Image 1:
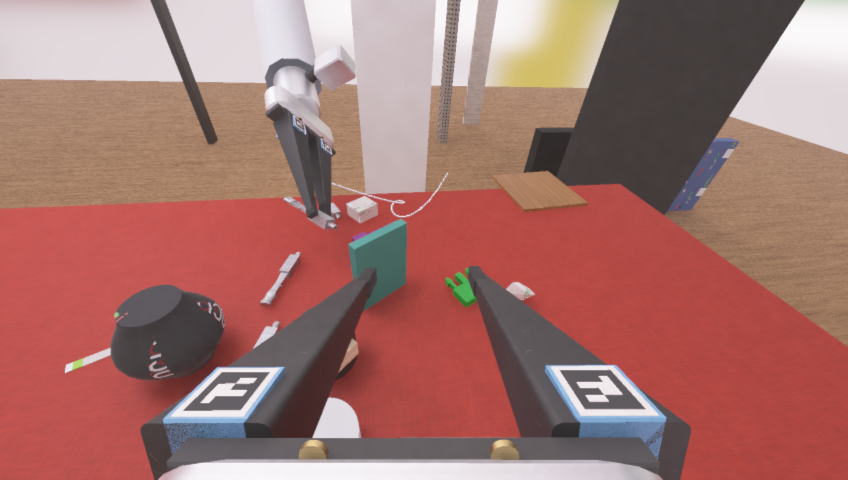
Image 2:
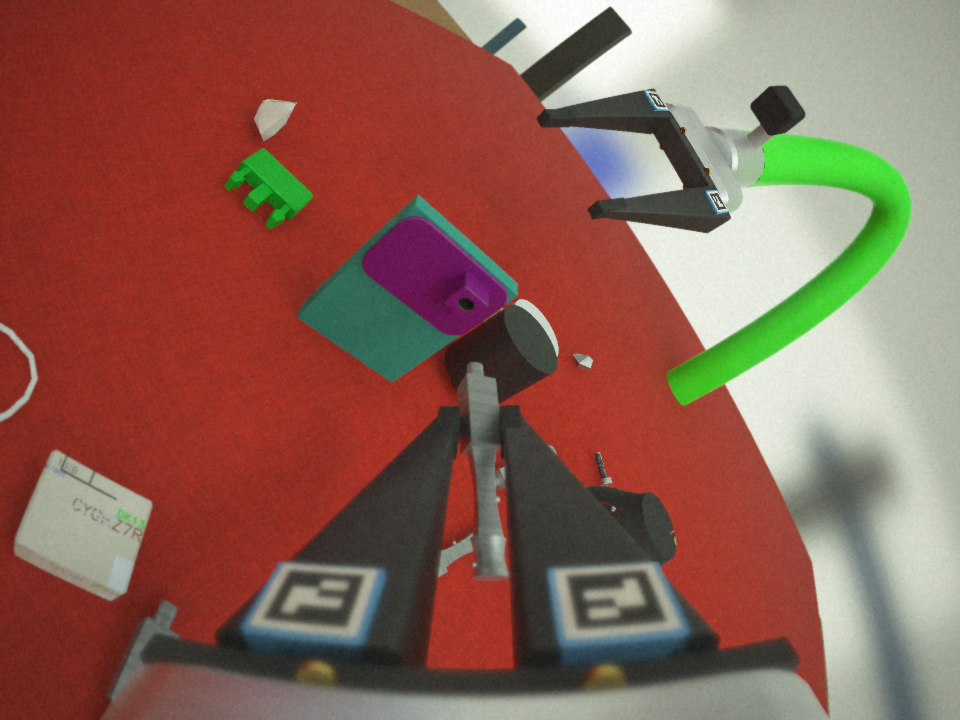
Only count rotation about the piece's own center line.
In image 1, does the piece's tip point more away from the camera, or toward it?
toward

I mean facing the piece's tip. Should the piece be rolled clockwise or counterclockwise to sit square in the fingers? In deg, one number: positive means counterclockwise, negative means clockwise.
-24

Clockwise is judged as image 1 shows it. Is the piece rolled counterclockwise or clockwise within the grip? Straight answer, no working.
counterclockwise

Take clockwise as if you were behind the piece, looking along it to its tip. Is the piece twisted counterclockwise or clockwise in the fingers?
clockwise

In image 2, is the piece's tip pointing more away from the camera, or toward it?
away

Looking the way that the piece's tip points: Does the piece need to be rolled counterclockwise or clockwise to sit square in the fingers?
counterclockwise
